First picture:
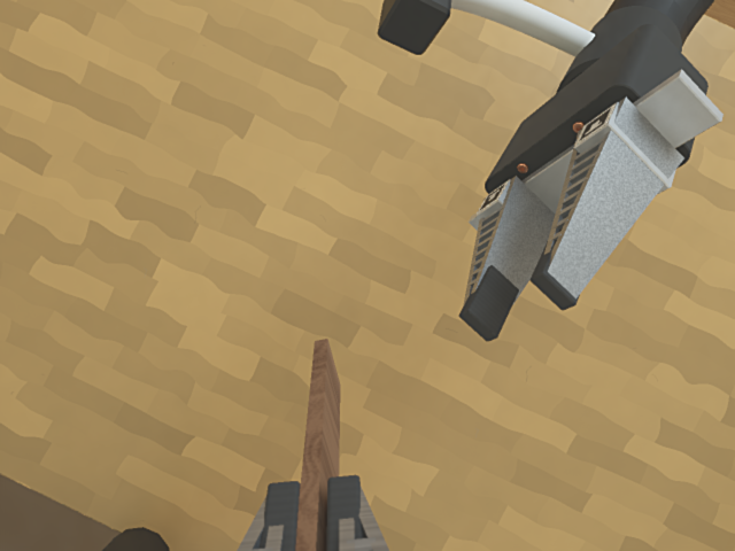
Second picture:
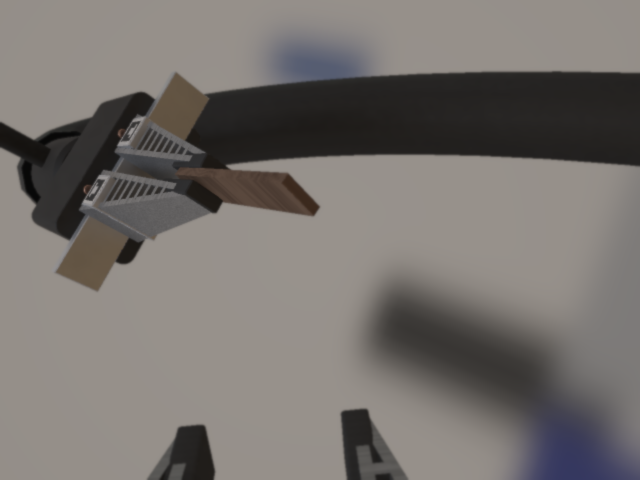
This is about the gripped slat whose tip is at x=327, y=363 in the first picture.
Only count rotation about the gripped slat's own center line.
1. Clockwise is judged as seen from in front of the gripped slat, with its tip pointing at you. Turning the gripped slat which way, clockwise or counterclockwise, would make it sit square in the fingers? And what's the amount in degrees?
Counterclockwise, 7 degrees

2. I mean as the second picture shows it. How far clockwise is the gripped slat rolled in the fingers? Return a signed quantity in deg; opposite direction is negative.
7

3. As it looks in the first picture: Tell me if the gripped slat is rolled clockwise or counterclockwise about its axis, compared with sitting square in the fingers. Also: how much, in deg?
Counterclockwise, 7 degrees
